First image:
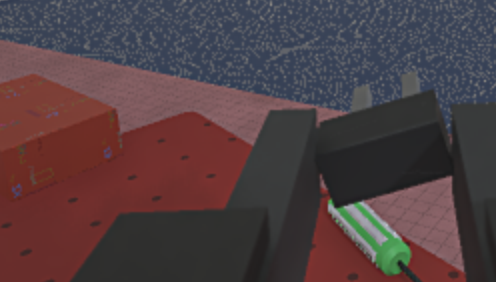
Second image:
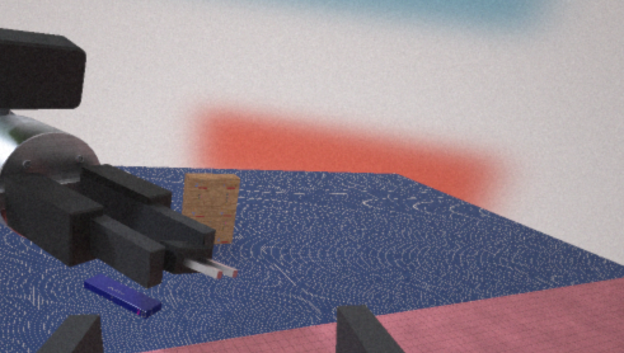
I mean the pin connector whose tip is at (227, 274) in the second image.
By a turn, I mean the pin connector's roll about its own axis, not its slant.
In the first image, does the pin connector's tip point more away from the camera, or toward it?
Away
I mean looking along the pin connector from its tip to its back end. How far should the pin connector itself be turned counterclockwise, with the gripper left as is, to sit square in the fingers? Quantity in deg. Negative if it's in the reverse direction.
+15.9
